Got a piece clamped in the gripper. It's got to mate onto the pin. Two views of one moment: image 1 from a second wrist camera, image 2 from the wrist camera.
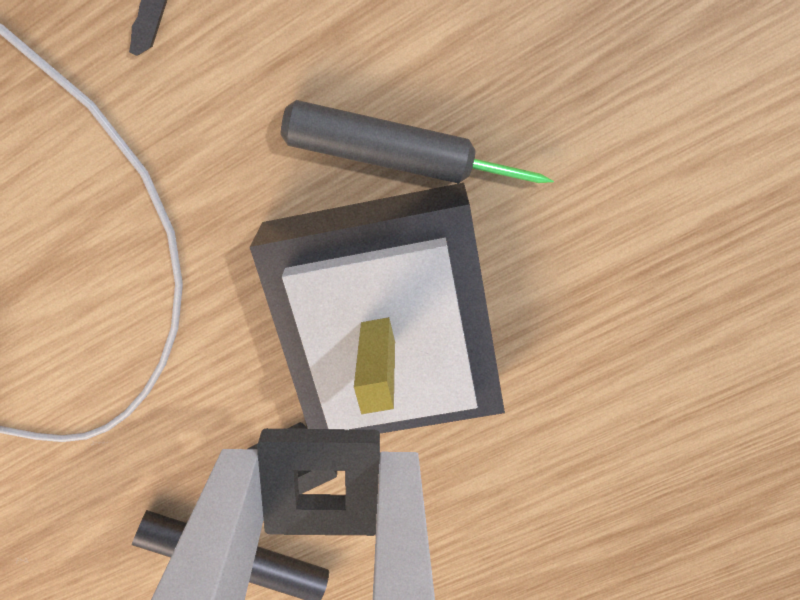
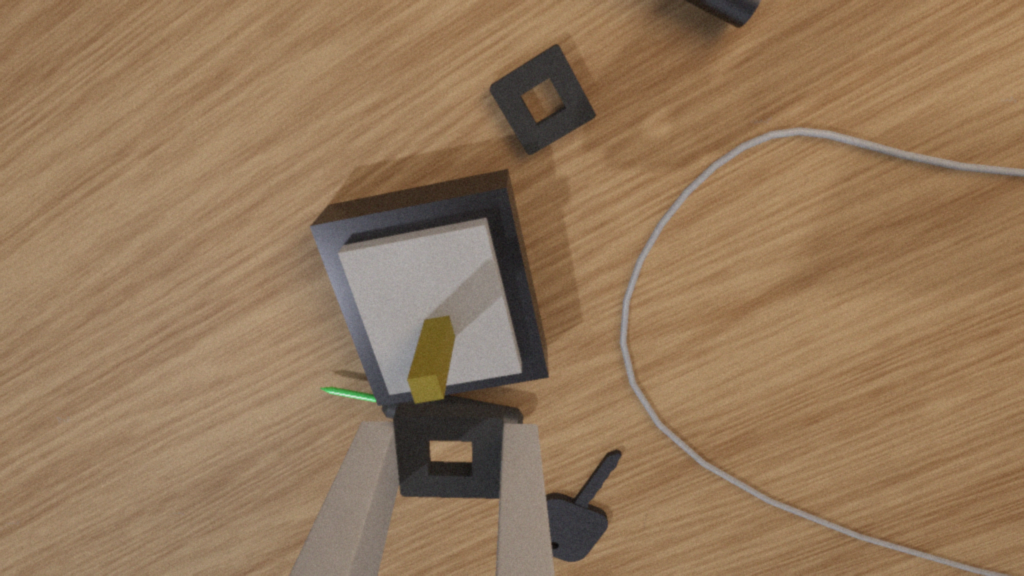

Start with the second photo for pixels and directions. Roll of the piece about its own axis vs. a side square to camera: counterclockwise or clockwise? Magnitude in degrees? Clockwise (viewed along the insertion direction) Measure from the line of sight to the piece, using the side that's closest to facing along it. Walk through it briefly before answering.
Across its leading end, its midline runs from [400, 443] to [503, 445]
Square to the camera, that would run from [400, 437] to [502, 452]
So it's rolled about 9° counterclockwise
Final answer: 9° counterclockwise
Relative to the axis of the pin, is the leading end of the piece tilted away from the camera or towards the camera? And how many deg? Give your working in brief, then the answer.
Leading end at [451, 444]
10 mm back along its center line: [445, 480]
If it were straight, that would be at [446, 480]
The difference has a component of 0.5 px away from the camera
At about 4.01 px/mm, that's 0.5 / 4.01 = 0.1 mm
Its tail end leans asin(0.1 / 10) = 1° that way, so its leading end points towards the camera
Final answer: 1° towards
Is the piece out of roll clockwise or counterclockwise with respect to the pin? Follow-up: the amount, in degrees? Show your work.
Across its leading end, its midline runs from [400, 443] to [503, 445]
Matched to the pin, that would run from [402, 452] to [502, 437]
So it's rolled about 13° clockwise
Final answer: 13° clockwise
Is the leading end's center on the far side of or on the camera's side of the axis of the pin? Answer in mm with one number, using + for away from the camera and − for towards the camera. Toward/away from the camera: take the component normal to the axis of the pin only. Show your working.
The second photo: leading end at [451, 444], pin at [425, 389]
The first photo: leading end at [322, 475], pin at [373, 398]
Let g be the gap along the axis, d the offset away from the second photo's camera, and s the offset to the right in the second photo
s ≈ 7.9 mm
In the second photo it looks 9.7 mm out along the axis: 0.6 g + 0.8 d - 0.04 s = 9.7
In the first photo it looks 14.3 mm out along the axis: 0.57 g - 0.82 d - 0.12 s = 14.3
Solving: g = 21.5 mm, d = -3.6 mm
Final answer: -3.6
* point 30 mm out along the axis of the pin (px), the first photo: [367, 499]
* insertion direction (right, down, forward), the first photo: [0.01, -0.44, 0.90]
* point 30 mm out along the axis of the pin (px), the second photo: [403, 482]
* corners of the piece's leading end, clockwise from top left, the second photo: [396, 402], [503, 404], [503, 484], [403, 482]
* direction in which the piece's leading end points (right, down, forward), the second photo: [0.01, -0.46, 0.89]
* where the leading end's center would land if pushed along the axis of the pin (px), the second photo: [461, 382]
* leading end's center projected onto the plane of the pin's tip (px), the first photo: [333, 405]
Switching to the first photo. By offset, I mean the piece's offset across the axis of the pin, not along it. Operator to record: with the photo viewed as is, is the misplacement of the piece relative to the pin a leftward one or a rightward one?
Leftward
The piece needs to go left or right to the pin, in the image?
Right
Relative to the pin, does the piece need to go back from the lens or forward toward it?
Forward toward the lens, 3.0 mm.
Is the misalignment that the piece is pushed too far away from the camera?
Yes
